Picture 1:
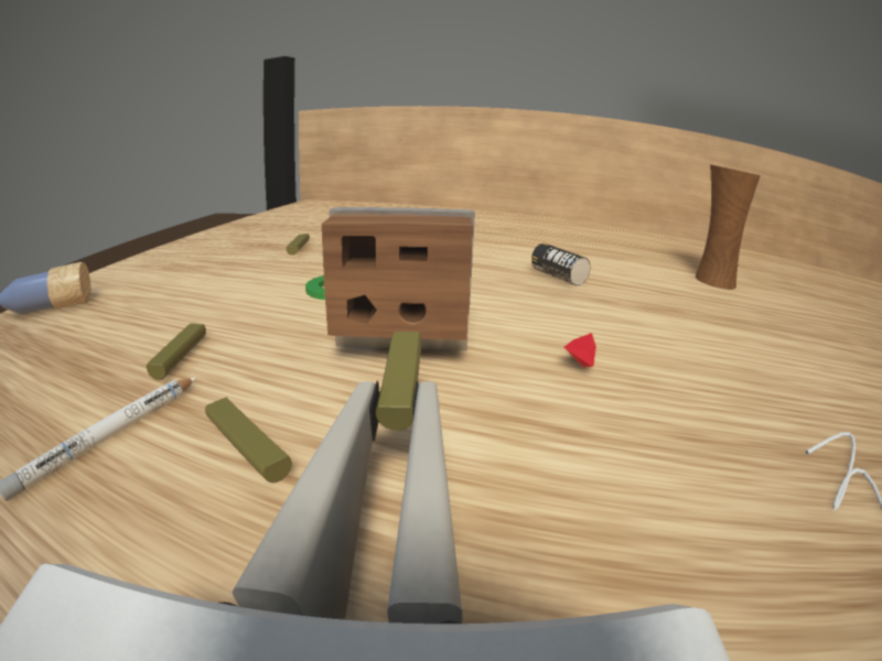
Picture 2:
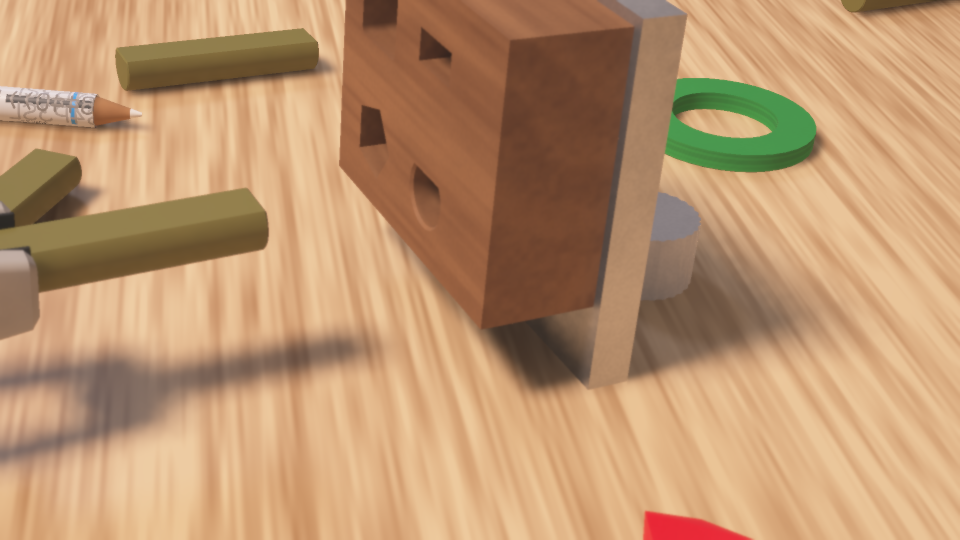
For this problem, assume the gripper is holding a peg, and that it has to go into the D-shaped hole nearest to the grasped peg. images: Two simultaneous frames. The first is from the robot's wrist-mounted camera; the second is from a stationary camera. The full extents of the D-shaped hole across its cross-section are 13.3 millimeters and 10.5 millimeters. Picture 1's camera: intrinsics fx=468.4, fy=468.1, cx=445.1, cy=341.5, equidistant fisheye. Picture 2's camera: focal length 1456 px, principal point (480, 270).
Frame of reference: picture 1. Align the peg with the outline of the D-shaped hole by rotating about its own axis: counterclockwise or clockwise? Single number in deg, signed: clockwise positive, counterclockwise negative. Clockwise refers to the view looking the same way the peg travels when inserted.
2
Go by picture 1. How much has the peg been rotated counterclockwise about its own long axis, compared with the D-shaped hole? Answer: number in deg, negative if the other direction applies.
2
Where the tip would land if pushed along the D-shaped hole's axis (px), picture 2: (424, 190)
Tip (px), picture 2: (258, 216)
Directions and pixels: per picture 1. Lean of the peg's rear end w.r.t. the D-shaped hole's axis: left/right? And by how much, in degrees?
0 degrees
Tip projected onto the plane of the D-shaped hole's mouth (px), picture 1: (412, 309)
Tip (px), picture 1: (406, 339)
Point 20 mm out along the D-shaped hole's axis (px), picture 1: (409, 327)
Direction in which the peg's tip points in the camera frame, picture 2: [0.89, -0.19, 0.41]
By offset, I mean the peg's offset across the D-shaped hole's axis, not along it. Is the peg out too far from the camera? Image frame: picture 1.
No
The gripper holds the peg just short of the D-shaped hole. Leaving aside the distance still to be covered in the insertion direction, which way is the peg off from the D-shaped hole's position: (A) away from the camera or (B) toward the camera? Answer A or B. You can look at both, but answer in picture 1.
B
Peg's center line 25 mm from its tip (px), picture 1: (402, 368)
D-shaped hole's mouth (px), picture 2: (424, 194)
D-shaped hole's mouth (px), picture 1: (412, 311)
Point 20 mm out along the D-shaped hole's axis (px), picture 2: (330, 209)
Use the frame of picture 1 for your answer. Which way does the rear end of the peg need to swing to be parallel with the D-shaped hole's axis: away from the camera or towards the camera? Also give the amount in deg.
2 degrees towards
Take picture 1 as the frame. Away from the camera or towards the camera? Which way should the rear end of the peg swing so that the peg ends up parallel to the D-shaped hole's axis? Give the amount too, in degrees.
2 degrees towards
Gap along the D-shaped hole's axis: 35 mm
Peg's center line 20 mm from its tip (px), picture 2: (153, 235)
